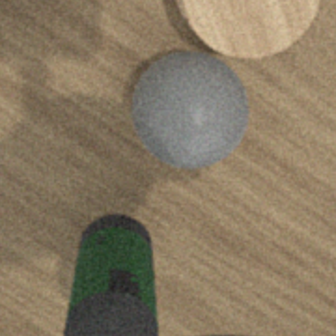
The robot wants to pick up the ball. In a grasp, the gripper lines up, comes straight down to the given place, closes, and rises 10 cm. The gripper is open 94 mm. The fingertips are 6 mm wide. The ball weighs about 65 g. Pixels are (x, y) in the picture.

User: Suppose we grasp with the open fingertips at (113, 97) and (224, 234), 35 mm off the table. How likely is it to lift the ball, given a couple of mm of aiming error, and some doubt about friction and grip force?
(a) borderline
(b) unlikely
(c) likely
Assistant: b
